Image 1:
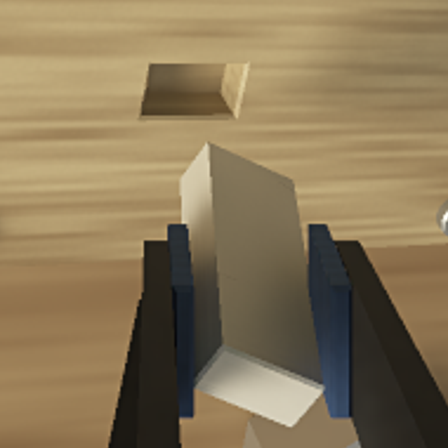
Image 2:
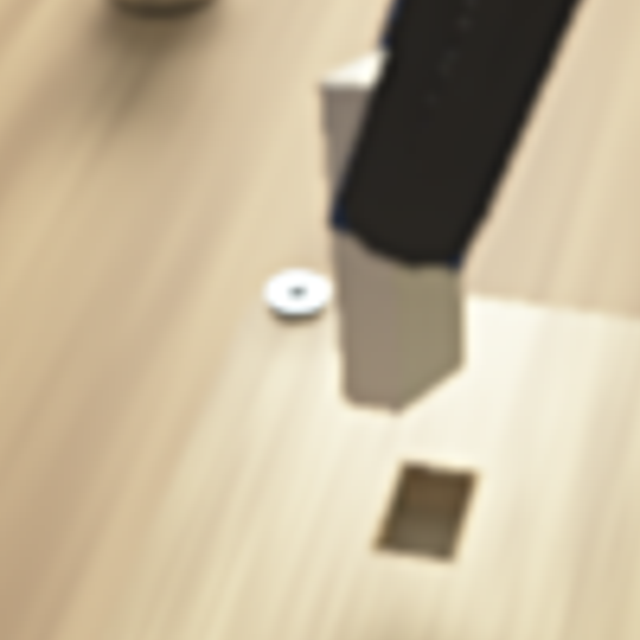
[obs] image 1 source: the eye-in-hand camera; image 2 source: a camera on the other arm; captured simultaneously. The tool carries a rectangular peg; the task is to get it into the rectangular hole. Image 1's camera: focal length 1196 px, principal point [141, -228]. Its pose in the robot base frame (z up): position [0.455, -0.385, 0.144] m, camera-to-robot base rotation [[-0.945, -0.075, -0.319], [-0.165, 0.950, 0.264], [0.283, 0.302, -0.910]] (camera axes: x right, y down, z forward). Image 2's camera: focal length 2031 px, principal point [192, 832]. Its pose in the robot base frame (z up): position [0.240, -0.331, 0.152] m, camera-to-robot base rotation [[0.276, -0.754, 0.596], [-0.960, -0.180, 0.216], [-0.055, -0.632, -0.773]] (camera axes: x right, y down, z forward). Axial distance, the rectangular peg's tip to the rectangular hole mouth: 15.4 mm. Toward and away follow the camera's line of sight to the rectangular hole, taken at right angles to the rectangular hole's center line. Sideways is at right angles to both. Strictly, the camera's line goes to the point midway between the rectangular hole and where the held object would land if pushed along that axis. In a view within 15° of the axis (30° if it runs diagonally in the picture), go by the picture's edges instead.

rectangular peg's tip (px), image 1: [236, 177]
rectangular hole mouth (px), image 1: [194, 91]
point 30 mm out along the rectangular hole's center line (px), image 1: [281, 238]
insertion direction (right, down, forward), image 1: [-0.28, -0.30, 0.91]
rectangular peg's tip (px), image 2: [405, 389]
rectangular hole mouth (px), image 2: [427, 510]
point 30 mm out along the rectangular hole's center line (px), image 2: [439, 258]
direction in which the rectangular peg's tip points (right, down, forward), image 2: [0.11, 0.83, 0.55]
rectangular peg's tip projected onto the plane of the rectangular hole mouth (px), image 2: [401, 511]
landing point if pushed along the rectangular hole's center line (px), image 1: [196, 107]

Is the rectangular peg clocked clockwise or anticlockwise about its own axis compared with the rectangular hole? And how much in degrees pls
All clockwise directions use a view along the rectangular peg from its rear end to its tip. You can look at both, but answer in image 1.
clockwise, 18 degrees

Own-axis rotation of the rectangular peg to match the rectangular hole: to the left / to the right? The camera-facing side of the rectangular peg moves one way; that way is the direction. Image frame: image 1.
left

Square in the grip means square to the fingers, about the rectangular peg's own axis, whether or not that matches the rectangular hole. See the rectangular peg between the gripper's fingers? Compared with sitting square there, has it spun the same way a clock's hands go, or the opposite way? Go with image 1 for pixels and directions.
It has spun the same way as a clock's hands, by 29°.

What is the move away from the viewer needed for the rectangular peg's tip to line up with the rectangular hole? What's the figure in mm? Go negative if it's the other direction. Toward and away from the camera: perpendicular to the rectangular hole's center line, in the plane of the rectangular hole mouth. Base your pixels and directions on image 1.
-2.4

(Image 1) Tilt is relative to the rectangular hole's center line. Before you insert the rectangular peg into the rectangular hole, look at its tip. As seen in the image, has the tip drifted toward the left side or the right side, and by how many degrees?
The right side, 17 degrees

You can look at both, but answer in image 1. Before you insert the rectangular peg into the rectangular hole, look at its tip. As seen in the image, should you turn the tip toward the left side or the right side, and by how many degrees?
The left side, 17 degrees

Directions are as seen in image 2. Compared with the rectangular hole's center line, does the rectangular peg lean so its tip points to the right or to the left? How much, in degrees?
right, 5 degrees
